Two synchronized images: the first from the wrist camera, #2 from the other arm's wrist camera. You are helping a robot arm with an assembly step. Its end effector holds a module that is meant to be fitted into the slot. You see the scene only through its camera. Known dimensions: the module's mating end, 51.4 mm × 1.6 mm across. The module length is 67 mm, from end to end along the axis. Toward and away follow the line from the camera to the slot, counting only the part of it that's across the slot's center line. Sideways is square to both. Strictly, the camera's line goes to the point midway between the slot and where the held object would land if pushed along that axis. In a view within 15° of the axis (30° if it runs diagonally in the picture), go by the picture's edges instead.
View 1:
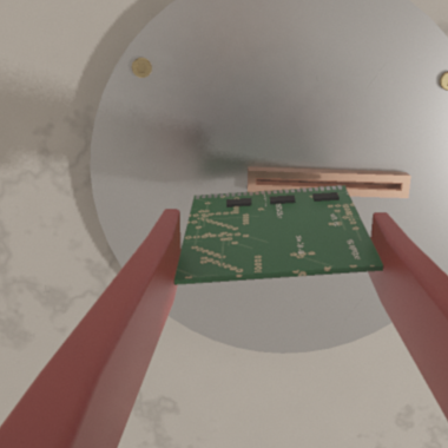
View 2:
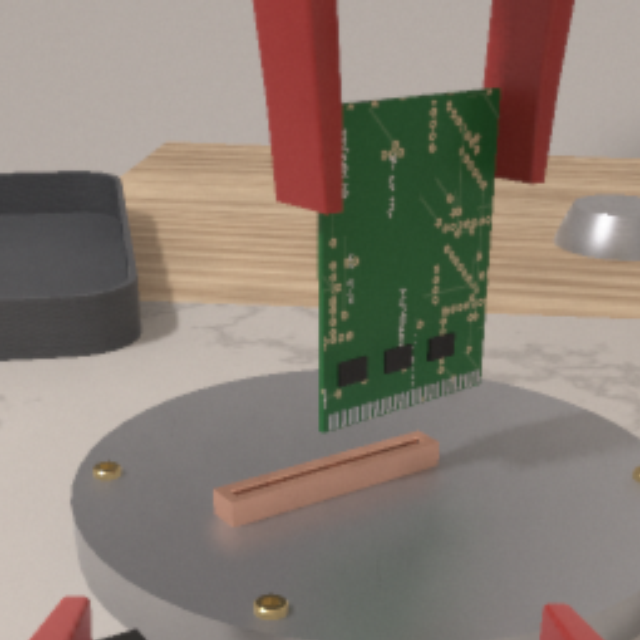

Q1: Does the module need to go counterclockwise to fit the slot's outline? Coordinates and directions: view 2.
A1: No
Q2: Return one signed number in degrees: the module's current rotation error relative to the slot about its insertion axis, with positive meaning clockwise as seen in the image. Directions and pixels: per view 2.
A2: -6
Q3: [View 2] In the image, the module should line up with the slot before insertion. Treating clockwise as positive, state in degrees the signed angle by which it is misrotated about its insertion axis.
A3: -6°
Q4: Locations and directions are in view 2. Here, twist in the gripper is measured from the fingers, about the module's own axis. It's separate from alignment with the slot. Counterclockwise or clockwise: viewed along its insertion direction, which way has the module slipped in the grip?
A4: It has slipped counterclockwise in the grip.
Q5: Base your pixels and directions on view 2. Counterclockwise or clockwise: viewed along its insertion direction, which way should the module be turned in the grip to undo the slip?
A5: It should be turned clockwise in the grip.
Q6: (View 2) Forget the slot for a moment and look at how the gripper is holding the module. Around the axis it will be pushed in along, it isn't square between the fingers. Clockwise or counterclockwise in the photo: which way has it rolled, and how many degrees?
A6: counterclockwise, 5 degrees
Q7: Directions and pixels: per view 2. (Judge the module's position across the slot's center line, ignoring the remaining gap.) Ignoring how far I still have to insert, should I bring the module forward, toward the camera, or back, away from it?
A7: I should bring it forward.
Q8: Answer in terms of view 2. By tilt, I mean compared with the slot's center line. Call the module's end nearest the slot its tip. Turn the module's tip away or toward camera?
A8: away
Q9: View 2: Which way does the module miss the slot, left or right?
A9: right
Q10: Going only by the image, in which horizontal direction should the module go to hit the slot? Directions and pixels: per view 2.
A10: Leftward
